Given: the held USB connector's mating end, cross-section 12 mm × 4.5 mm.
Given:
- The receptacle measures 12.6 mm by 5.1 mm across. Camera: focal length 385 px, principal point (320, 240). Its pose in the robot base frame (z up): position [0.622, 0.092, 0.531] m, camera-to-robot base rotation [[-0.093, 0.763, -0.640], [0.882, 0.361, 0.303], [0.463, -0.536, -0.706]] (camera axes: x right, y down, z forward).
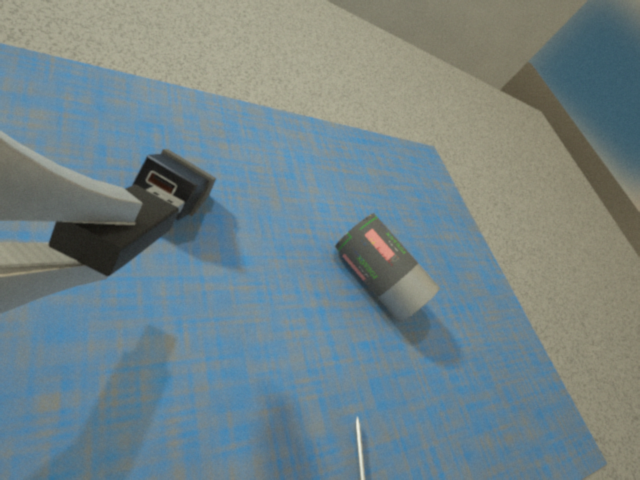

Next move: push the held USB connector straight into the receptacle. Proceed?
No. Swing the held USB connector's rear end 4.0° up in the image and 6.5° closer to the camera, pivoting on its tip. Turn it 2.5° clockwise, as seen from its rear end. Move the held USB connector 7 mm up in the image and 18 mm farther from the camera. Then slide it straight in.
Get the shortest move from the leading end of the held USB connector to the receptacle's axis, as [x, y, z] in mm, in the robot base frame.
[2.0, -17.3, -7.9]
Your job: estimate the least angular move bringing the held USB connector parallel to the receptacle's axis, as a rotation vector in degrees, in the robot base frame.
[-2, -7, 1]
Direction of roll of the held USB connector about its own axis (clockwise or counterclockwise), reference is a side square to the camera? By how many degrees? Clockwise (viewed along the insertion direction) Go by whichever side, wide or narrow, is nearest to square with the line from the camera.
counterclockwise, 31.1°
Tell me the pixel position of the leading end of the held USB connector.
(167, 198)
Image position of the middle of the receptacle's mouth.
(161, 183)
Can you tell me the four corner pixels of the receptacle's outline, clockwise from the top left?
(151, 171), (175, 185), (170, 194), (147, 180)
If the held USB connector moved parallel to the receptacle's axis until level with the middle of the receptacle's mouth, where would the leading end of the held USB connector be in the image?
(201, 184)
